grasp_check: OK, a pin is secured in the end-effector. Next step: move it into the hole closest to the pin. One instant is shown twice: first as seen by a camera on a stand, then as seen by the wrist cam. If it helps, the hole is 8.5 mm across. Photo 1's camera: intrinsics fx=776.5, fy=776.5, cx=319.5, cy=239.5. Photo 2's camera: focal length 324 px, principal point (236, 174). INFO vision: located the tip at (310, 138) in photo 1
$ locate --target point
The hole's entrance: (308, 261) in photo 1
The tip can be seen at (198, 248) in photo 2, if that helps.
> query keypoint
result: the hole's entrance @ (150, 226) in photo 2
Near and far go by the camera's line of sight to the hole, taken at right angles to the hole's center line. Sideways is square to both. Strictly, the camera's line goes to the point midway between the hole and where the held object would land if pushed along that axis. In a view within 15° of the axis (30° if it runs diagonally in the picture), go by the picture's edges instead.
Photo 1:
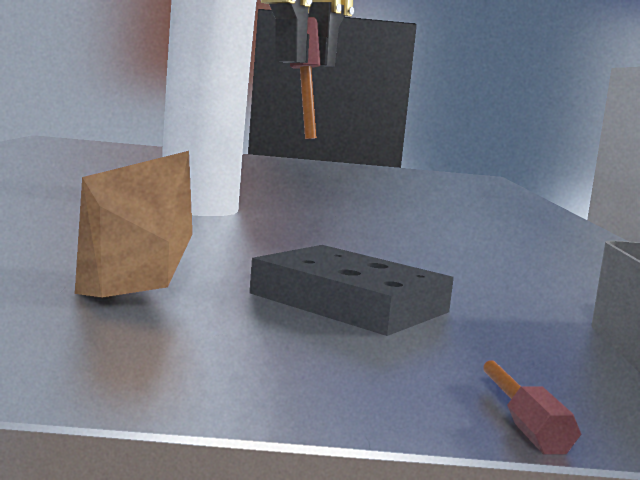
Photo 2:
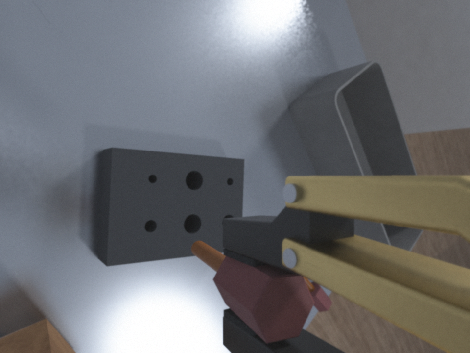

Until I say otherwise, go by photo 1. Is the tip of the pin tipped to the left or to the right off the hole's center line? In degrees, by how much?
Right, 9°
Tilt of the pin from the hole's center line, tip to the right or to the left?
Right
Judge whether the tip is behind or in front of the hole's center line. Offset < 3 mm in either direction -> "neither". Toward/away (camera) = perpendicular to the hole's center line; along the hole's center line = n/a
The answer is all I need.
Behind
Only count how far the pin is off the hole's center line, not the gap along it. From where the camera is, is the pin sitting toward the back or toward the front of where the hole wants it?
back
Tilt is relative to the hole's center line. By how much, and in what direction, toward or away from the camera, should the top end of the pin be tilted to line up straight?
6° toward the camera
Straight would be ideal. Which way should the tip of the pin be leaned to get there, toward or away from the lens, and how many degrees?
Away from the lens, 6°
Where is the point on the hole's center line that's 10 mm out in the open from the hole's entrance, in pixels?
(309, 246)
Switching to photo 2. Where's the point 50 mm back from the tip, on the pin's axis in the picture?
(246, 281)
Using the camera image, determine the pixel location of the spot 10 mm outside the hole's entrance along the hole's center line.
(156, 228)
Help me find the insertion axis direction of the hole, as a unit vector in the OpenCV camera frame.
[-0.59, 0.00, 0.81]
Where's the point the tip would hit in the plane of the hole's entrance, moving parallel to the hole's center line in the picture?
(140, 226)
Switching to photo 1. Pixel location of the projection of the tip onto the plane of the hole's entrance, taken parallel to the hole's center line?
(300, 259)
